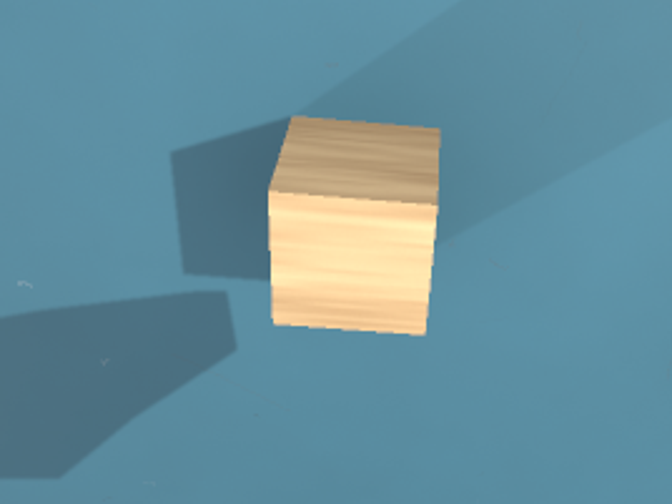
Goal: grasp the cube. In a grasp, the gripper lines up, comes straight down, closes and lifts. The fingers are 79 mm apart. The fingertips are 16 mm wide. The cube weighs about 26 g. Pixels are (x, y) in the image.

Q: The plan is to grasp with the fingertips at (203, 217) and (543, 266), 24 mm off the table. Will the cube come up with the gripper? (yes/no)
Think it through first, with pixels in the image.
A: Way in: clear.
The fingers overlap it by 12 mm from their tips.
Width at the pads: 35 mm
Once gripped, the pads press on it head-on.
Weight: about 26 g
Center of mass: (358, 224), 0 mm horizontally from the middle of where it's gripped
The pads can hold that.
Answer: yes
